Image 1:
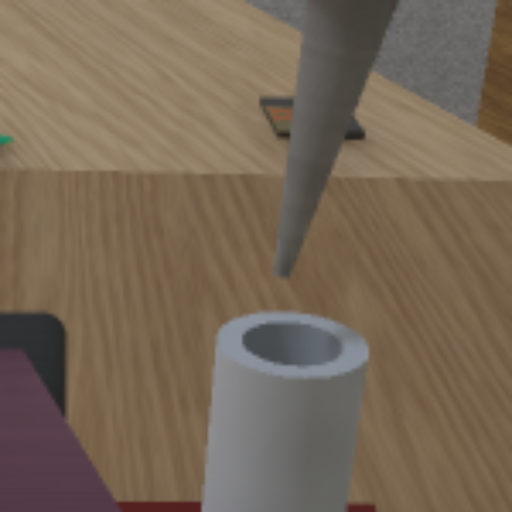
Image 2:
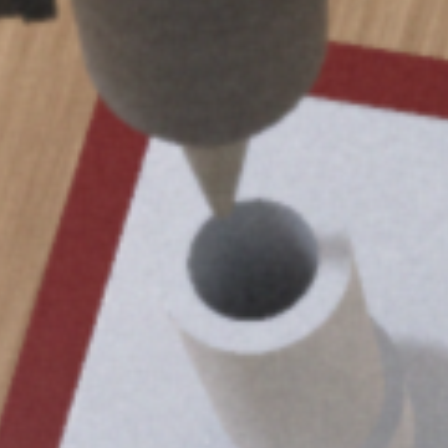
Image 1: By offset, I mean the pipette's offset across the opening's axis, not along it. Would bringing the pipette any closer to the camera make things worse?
No
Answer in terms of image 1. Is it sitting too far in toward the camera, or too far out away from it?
Too far out away from it
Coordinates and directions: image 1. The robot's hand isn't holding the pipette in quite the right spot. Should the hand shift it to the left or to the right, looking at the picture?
It should shift it to the right.
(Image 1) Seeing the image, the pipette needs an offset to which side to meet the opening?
The right
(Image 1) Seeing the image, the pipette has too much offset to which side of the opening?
The left
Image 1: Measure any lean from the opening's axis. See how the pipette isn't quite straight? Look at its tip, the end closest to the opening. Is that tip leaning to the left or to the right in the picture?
Left
